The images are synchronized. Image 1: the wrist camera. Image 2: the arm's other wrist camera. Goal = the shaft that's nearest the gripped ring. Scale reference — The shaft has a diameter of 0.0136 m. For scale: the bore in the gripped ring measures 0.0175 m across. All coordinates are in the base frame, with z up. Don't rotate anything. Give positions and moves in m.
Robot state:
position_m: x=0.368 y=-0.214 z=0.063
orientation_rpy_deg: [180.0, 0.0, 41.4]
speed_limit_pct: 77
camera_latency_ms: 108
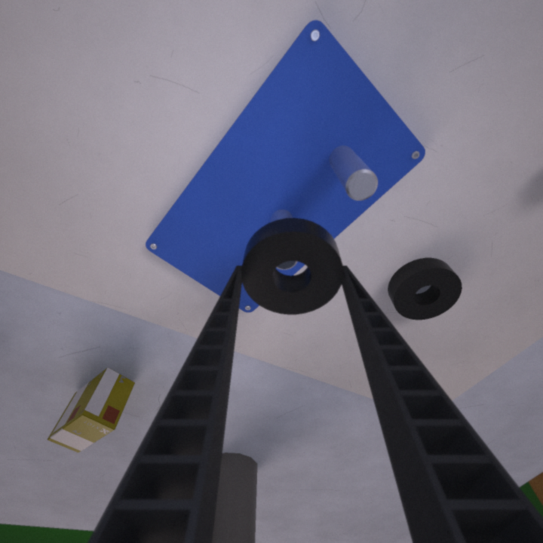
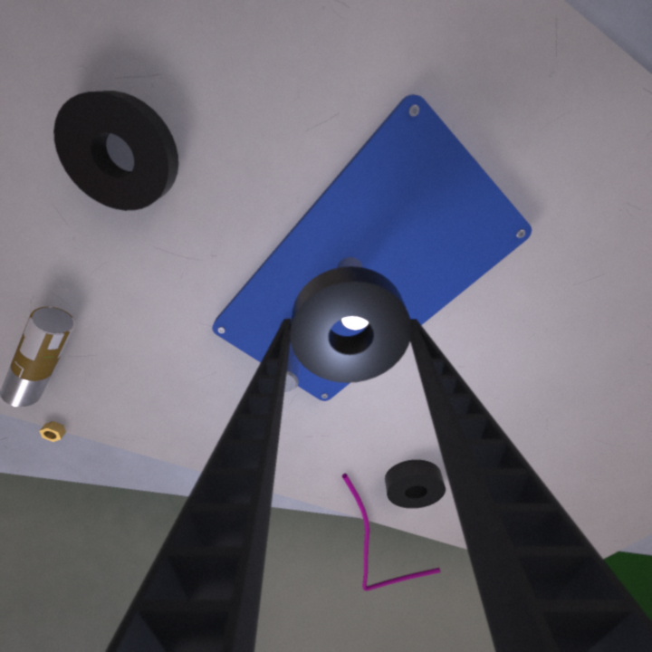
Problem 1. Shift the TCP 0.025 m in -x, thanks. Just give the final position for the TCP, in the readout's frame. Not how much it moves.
x=0.343 y=-0.214 z=0.063

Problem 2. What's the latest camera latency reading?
108 ms
